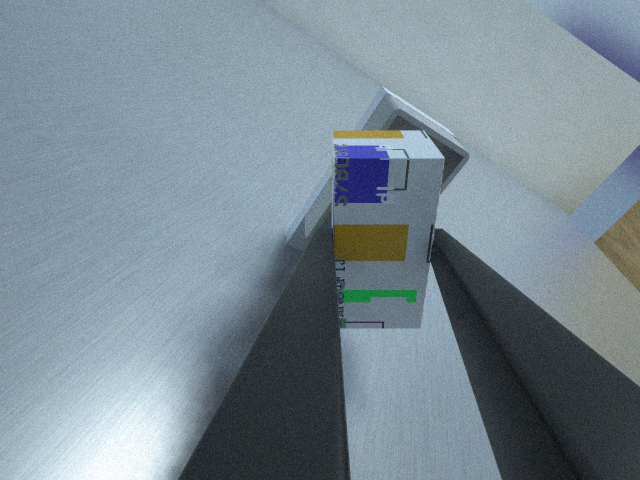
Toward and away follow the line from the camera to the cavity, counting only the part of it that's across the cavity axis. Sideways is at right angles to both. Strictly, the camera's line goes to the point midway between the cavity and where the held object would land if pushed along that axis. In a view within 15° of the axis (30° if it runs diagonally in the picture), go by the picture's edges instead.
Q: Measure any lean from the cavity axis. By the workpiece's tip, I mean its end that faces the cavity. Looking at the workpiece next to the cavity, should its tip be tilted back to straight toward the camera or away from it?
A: Its tip should be tilted back toward the camera.
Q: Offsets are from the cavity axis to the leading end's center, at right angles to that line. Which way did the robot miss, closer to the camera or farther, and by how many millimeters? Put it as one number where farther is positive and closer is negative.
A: -4.8 mm
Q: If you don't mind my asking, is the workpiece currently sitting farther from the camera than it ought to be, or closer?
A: closer
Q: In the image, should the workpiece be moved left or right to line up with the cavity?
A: Right
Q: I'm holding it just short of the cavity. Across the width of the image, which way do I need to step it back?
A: To the right.
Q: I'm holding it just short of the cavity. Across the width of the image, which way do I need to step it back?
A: To the right.
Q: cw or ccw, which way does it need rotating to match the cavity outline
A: cw
